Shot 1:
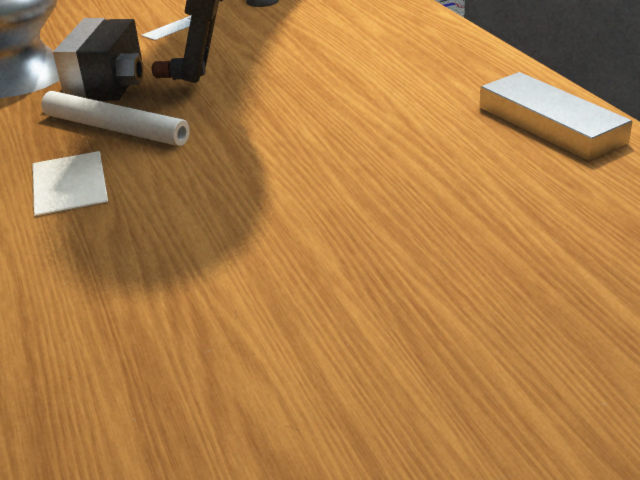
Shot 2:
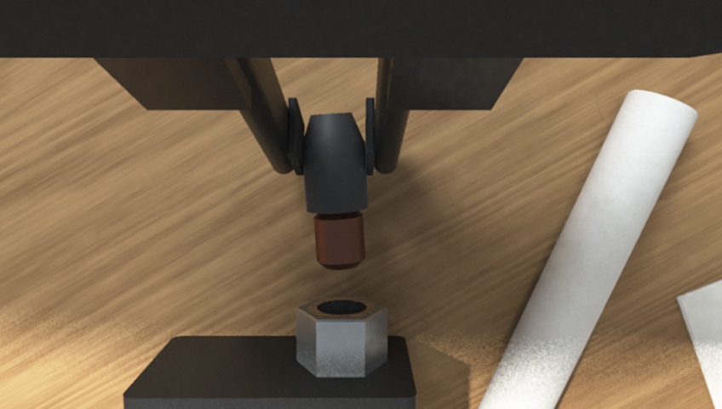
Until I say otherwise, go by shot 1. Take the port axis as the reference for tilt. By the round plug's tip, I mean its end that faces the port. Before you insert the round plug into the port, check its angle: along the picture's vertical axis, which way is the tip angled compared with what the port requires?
Down

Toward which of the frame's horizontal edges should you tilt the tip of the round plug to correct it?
Toward the top edge

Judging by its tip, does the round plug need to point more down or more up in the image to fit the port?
up

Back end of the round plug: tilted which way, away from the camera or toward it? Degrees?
Away from the camera, 3.3°

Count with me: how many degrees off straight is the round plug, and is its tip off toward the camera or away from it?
3.3 degrees, toward the camera.

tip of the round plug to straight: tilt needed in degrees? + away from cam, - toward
+3.3°
